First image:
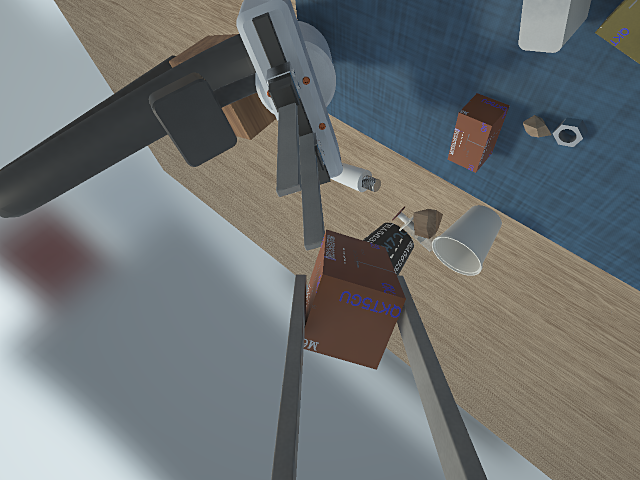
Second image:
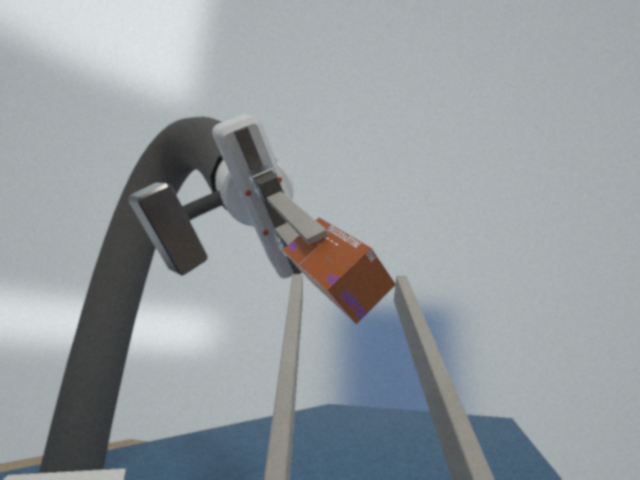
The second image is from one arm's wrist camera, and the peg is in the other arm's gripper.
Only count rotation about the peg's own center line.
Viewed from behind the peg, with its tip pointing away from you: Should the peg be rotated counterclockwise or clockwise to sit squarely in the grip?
counterclockwise
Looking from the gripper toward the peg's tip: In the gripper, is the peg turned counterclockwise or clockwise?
clockwise
